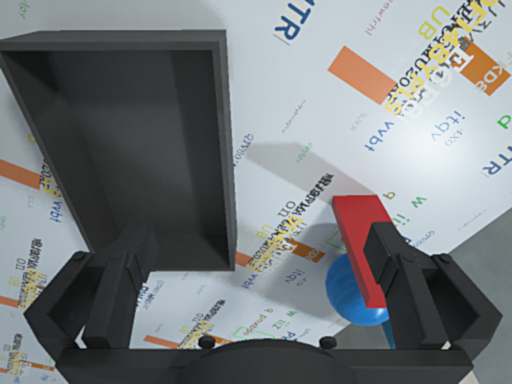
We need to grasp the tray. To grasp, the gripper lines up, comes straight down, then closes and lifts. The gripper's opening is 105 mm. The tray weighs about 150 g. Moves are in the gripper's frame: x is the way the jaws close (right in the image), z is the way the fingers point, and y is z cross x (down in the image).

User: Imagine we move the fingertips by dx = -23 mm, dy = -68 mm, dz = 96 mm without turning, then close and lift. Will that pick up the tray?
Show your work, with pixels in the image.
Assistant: Open fingertips: [140, 47] and [308, 49]
Their height above the table: 11 mm
Way in: a finger hits the tray at [115, 41].
Answer: No

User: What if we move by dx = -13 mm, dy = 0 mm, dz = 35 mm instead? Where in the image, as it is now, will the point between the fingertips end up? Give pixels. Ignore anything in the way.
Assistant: [237, 194]

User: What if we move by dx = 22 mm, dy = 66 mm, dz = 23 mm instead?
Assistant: [290, 281]
